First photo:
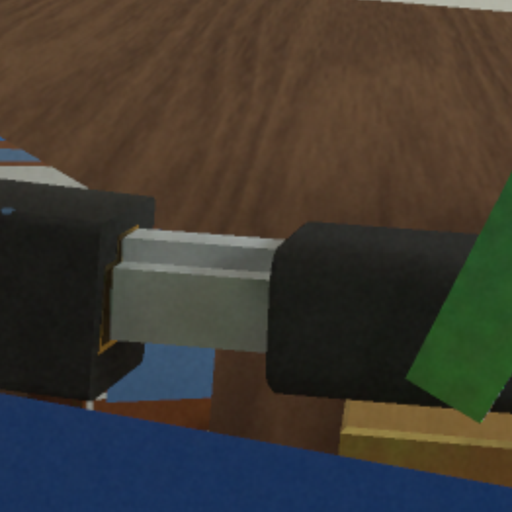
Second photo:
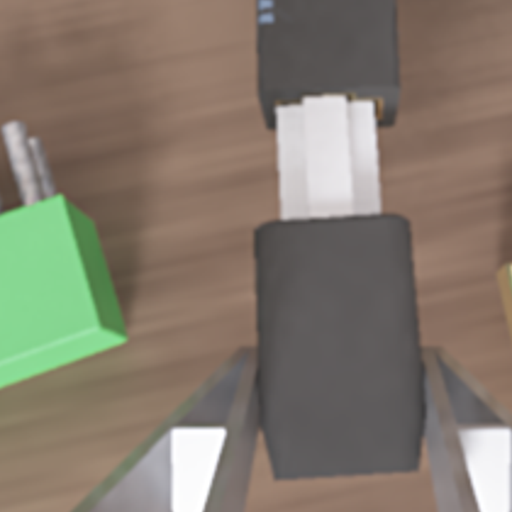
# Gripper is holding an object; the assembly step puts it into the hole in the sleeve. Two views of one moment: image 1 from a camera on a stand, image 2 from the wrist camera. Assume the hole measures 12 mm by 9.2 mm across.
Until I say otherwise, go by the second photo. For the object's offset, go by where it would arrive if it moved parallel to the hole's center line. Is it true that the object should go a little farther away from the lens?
Yes
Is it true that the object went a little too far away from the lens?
No
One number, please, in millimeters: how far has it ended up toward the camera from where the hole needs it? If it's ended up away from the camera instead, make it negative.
+0.6 mm
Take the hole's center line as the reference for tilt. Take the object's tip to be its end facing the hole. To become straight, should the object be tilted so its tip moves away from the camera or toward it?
It should be tilted so its tip moves toward the camera.
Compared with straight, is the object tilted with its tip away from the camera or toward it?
It's tilted with its tip away from the camera.
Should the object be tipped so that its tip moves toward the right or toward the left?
Its tip should move toward the right.
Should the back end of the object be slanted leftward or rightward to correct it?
It should be slanted leftward.
